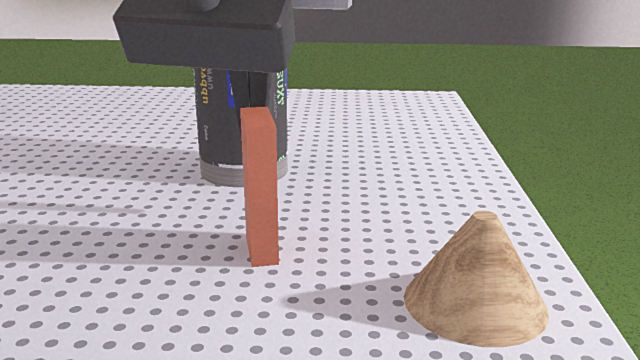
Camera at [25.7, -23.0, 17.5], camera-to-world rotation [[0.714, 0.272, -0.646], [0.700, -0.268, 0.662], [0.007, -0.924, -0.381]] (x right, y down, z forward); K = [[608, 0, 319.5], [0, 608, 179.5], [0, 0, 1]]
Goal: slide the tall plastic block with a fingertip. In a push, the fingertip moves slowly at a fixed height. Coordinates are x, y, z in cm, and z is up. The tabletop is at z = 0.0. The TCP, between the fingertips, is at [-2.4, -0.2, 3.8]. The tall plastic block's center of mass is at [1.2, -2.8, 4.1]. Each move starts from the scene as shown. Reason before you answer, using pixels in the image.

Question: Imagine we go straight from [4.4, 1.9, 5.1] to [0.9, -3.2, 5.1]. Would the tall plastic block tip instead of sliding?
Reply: Center of mass: [259, 186]
Path: [358, 163] to [249, 170]
The push is 5.1 cm up, and the edge of the base is 0.8 cm past the center of mass.
Tipping takes table friction over about 0.2, and most tables have more.
Answer: Yes

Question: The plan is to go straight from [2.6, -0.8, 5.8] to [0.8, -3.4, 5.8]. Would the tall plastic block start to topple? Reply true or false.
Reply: Center of mass: [259, 186]
Path: [301, 154] to [244, 158]
The push is 5.8 cm up, and the edge of the base is 0.8 cm past the center of mass.
Tipping takes table friction over about 0.1, and most tables have more.
Answer: true
